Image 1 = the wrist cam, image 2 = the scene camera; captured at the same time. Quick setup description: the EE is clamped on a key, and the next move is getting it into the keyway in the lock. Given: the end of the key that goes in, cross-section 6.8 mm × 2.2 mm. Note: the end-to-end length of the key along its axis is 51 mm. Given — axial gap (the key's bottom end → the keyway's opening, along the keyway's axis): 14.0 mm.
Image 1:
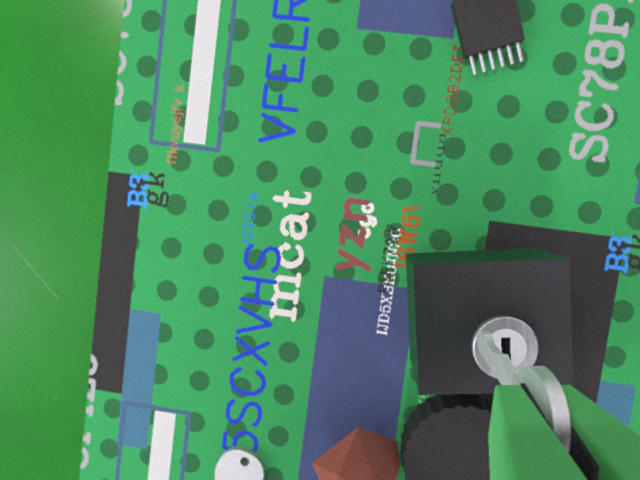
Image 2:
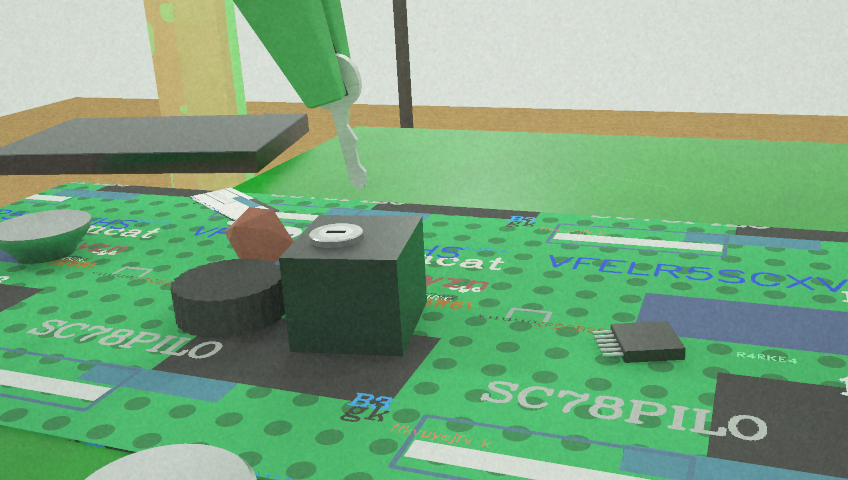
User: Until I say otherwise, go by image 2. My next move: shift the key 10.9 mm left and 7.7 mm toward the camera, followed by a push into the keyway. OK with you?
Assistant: No. Swing the key's back end 9.8° right, pivoting on its tip. Turn it 3.5° counterclockwise, as seen from its back end. Then make that move, and slide it straight in.

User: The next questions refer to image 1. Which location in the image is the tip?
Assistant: [480, 335]

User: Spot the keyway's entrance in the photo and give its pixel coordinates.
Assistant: [505, 348]

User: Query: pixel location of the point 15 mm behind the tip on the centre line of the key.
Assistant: [497, 359]

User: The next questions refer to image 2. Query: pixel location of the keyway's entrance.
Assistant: [336, 231]

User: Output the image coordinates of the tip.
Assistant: [361, 187]

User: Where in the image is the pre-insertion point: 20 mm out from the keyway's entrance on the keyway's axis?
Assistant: [331, 180]

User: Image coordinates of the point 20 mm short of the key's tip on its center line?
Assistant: [348, 137]

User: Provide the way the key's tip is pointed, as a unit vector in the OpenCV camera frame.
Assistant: [0.22, 0.90, 0.38]

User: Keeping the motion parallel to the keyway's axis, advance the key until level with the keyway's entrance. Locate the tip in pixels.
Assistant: [364, 222]

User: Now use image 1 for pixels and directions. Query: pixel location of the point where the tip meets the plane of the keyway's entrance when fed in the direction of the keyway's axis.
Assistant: [470, 324]

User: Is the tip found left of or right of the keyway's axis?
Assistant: left

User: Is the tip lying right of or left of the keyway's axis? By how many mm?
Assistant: 10.9 mm left
